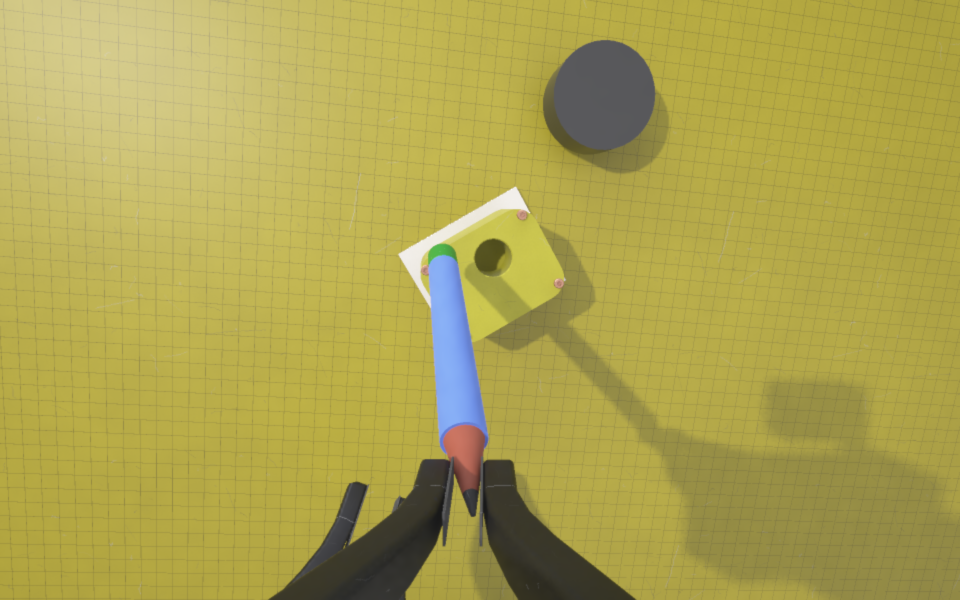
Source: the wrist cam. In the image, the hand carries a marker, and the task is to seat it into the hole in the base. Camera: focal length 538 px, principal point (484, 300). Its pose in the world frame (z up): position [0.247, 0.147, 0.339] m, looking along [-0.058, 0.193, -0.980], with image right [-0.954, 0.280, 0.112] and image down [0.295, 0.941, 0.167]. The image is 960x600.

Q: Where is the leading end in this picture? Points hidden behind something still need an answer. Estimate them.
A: (442, 255)
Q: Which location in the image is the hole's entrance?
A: (493, 258)
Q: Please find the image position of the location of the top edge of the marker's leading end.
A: (442, 244)
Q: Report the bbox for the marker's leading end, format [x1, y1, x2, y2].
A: [429, 244, 454, 266]
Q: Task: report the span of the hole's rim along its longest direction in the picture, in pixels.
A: 38 px
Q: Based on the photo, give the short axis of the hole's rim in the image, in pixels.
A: 37 px
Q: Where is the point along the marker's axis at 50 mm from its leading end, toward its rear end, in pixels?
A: (448, 308)
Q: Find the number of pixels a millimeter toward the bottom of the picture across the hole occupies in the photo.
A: 1.9
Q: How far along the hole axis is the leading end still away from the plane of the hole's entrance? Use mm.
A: Can't tell exactly from nearly end-on: probably 9 to 39 mm. A side view would help.
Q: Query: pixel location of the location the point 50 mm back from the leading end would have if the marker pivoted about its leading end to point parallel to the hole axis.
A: (446, 266)
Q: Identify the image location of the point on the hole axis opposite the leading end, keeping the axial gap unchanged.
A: (501, 263)
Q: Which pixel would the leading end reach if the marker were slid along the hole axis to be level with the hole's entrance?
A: (440, 250)
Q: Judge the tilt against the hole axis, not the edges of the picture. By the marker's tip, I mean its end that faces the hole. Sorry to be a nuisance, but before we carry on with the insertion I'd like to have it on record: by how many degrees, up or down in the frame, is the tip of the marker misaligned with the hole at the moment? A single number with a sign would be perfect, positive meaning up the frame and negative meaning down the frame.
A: +20°
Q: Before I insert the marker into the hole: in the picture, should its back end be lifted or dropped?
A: Lifted
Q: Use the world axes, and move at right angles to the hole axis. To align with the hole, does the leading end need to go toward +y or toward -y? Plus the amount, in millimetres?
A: +y, 12.0 mm
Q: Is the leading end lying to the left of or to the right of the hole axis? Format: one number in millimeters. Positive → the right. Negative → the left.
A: -28.6
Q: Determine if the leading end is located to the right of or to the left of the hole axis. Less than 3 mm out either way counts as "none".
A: Left
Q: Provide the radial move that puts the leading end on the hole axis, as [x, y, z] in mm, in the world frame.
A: [-26.3, 12.0, 0.0]
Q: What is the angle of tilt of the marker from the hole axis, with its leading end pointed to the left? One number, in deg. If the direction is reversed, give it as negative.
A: 1
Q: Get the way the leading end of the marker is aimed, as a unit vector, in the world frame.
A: [-0.08, -0.33, -0.94]
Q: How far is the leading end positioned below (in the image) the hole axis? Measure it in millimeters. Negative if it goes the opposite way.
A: -4.1
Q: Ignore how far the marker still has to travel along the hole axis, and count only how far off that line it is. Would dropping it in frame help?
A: Yes
